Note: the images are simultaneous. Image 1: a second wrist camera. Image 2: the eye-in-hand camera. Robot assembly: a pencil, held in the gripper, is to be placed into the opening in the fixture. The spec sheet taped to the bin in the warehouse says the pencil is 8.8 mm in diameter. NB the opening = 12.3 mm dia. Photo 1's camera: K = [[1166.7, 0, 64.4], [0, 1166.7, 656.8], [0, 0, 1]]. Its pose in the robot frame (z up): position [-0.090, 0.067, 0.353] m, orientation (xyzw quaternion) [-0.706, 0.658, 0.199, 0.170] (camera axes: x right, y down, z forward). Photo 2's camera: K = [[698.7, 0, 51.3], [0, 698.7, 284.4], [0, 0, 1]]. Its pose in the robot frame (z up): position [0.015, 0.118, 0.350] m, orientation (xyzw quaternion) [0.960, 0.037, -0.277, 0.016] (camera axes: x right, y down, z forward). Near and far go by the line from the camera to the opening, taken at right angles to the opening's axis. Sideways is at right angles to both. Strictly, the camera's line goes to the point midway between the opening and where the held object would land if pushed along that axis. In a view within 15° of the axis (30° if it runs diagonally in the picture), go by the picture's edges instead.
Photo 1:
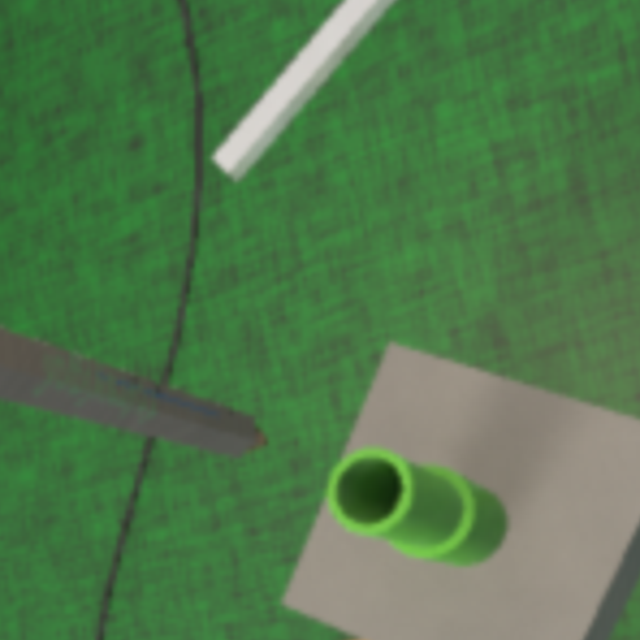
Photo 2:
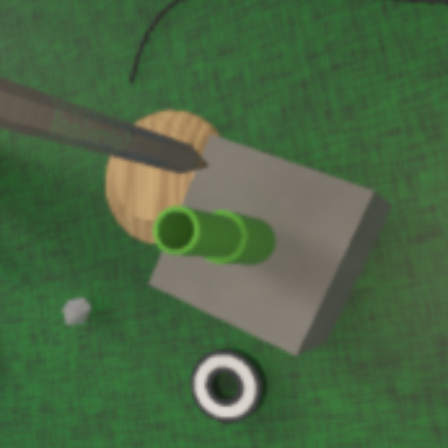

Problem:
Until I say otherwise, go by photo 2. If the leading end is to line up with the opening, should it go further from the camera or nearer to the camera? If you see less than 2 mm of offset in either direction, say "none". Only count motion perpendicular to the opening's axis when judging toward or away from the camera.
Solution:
Further
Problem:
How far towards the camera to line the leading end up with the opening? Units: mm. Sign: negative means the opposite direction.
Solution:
-4.2
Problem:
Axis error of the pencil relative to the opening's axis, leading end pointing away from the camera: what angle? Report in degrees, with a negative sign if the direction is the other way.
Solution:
-2
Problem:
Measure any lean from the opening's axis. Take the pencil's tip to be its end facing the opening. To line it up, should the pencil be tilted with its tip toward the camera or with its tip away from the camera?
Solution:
Tilt it 2° with its tip away from the camera.
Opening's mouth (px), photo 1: (368,490)
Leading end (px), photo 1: (266,442)
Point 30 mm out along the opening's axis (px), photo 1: (315,471)
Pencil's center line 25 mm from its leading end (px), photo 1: (215,427)
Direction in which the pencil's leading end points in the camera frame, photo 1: [0.49, -0.06, 0.87]
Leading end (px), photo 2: (207,165)
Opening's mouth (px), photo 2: (175,230)
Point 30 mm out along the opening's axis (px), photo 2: (134,224)
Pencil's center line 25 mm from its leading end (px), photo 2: (172,155)
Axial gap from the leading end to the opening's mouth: 0.2 mm
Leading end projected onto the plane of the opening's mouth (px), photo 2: (207,165)
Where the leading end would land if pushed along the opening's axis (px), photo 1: (266,442)
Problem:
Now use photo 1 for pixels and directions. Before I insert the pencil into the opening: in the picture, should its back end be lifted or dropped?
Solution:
Lifted
